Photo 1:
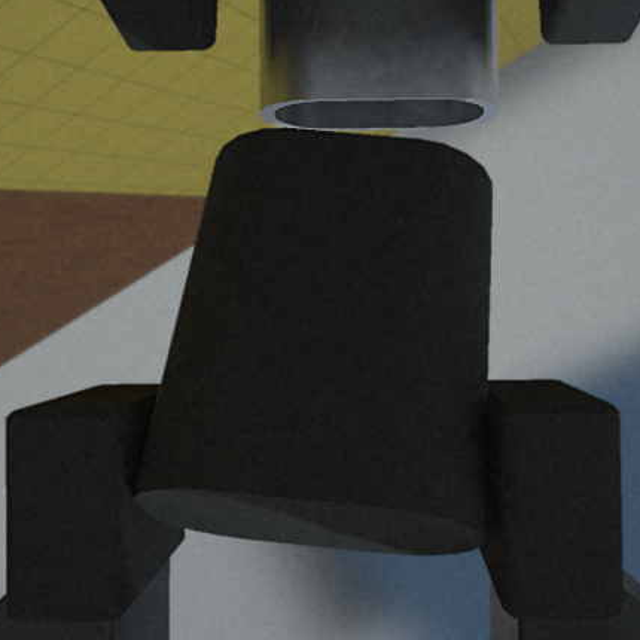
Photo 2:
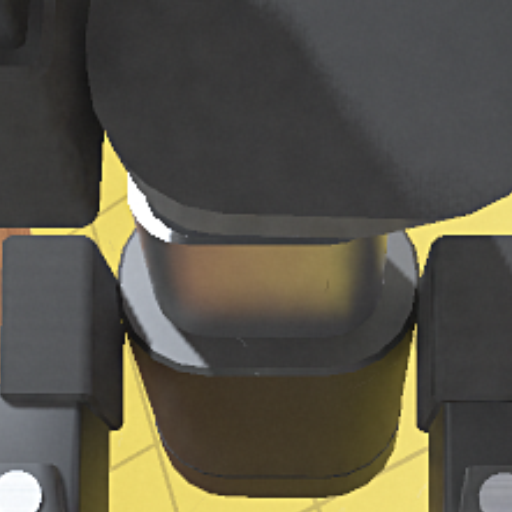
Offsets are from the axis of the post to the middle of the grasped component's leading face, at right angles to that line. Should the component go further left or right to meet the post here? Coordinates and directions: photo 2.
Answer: left
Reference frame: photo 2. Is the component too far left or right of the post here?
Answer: right
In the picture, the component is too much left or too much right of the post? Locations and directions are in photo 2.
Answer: Too much right
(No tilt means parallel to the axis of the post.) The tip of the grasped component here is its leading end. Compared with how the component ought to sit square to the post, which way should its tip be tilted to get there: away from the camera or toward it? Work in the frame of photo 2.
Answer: Toward it
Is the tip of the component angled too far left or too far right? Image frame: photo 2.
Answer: Too far left
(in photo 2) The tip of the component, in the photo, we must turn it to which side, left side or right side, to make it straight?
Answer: right
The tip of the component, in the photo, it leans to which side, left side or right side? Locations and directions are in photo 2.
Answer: left
